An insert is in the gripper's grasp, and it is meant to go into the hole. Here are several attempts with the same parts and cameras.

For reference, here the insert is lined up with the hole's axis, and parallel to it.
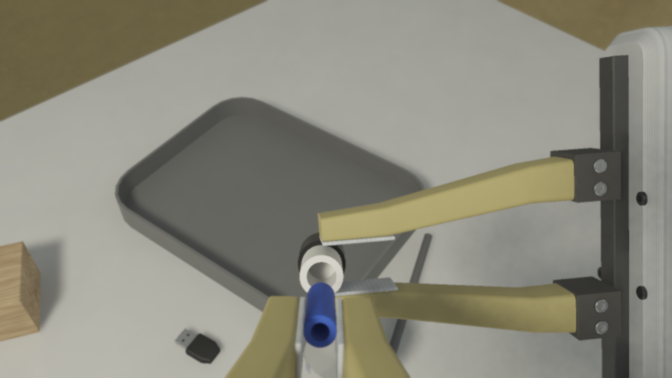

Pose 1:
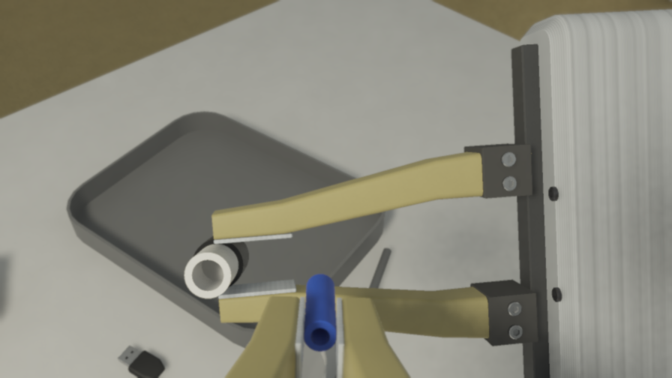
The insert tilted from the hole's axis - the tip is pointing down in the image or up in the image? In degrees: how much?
up, 10 degrees

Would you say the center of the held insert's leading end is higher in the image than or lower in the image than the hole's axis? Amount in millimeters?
lower, 1.3 mm

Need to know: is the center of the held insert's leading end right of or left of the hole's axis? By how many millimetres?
right, 35.0 mm

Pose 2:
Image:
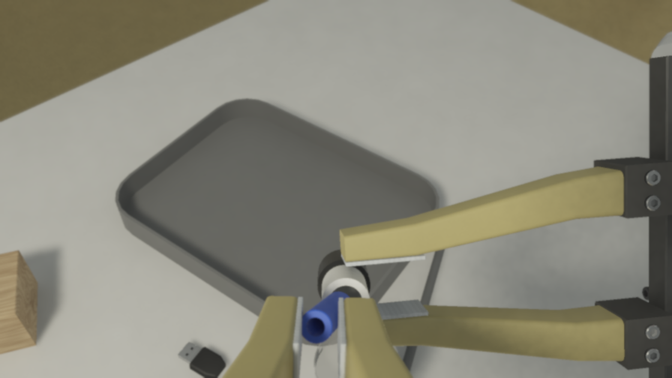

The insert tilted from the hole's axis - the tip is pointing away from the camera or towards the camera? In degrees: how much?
away, 8 degrees

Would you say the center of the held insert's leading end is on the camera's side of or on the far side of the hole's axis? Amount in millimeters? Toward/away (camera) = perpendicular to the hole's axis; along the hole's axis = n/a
far side, 0.4 mm

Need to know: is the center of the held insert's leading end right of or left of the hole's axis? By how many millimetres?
left, 2.3 mm

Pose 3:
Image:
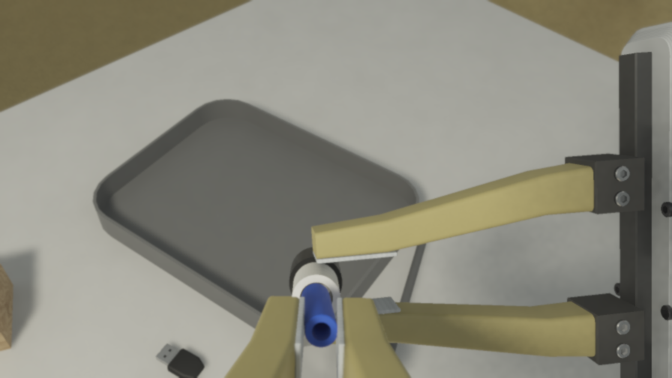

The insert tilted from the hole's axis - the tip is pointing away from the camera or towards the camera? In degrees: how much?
0 degrees

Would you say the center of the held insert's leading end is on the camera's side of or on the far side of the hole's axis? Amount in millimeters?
camera's side, 0.7 mm

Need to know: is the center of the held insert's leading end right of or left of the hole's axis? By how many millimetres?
left, 0.2 mm

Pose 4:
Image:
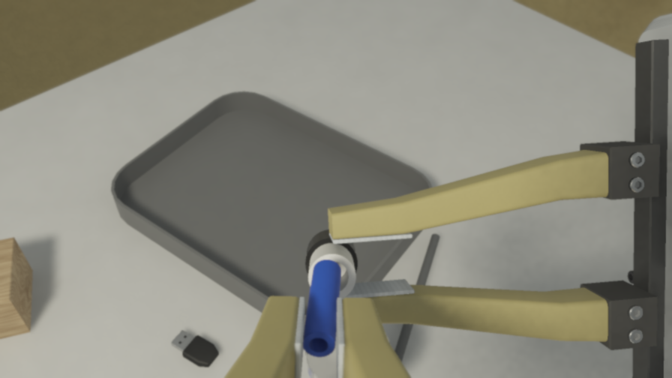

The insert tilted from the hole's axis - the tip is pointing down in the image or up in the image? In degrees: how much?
up, 21 degrees

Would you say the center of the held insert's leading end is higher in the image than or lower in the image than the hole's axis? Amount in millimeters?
higher, 3.5 mm

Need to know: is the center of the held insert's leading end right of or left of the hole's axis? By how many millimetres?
left, 1.5 mm

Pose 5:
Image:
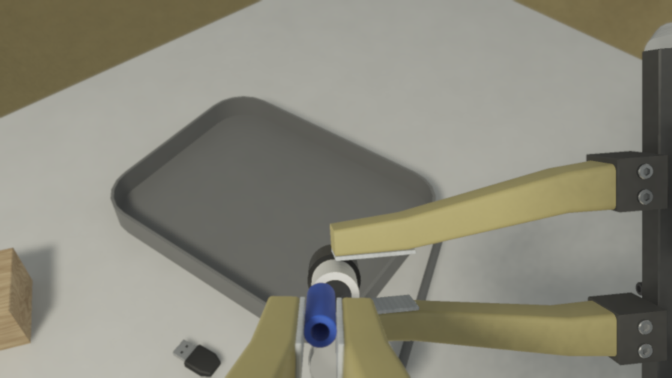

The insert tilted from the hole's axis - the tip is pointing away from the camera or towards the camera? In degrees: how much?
0 degrees

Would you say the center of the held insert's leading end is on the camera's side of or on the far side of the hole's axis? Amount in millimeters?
camera's side, 0.1 mm

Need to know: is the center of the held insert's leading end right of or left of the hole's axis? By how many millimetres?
left, 4.1 mm
